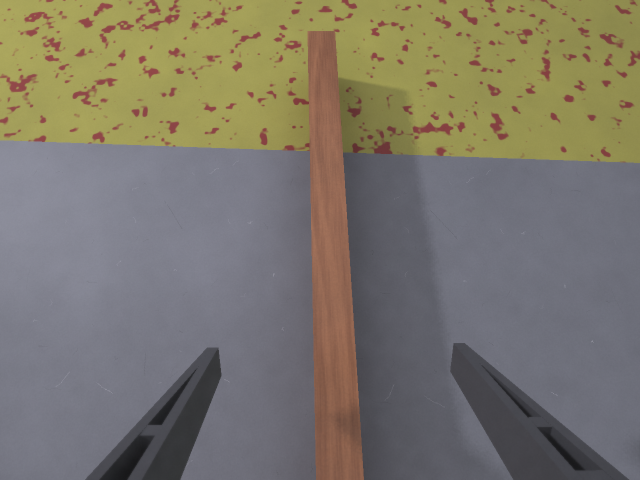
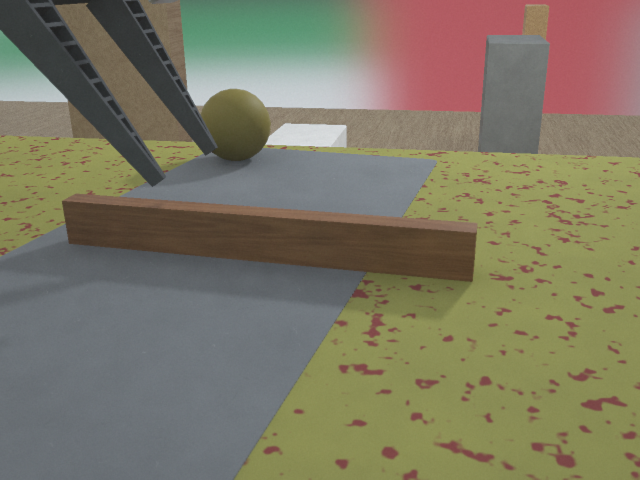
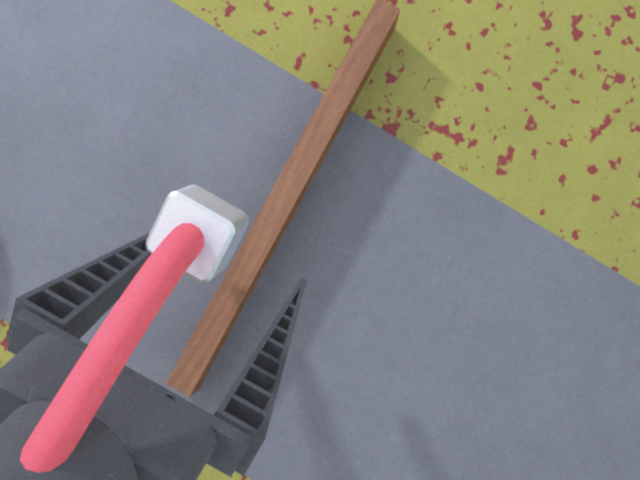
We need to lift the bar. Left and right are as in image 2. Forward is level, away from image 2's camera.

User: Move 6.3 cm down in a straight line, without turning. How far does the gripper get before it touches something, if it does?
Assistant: About 5.6 cm
